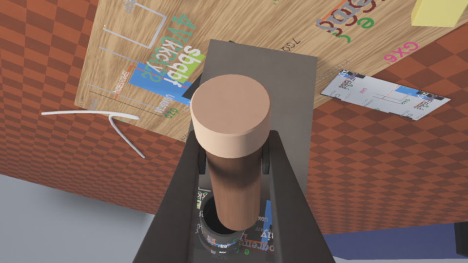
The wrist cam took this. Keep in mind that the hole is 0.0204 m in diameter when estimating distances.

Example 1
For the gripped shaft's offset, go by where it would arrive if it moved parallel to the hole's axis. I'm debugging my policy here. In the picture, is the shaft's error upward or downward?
Downward
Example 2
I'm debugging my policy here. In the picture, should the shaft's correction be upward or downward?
Upward
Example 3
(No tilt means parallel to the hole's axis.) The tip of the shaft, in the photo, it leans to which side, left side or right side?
right
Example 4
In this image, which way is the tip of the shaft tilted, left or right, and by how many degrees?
Right, 5 degrees
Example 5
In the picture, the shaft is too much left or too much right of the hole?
Too much right
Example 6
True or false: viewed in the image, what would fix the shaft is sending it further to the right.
False
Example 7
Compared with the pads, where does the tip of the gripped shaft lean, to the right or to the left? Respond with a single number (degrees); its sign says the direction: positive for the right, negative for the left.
2
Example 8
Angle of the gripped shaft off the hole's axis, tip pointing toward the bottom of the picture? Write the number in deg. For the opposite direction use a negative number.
12
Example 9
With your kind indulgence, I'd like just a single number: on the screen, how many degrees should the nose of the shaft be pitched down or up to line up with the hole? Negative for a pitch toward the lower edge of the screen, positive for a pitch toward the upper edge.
+12°
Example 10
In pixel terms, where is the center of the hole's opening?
[225, 211]
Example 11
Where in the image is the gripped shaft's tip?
[238, 212]
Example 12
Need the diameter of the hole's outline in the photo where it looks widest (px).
45 px
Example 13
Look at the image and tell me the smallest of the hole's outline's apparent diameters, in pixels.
45 px
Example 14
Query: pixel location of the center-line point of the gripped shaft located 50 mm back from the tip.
[233, 147]
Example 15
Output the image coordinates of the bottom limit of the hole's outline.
[225, 234]
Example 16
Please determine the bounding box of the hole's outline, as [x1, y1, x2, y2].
[202, 189, 247, 234]
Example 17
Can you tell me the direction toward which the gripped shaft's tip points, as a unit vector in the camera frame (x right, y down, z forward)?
[0.04, 0.59, 0.81]
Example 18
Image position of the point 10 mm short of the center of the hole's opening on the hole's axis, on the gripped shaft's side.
[226, 206]
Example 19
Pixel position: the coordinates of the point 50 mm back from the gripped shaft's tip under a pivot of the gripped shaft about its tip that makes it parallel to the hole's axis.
[249, 176]
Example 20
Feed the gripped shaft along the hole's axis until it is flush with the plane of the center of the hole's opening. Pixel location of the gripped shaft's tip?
[237, 216]
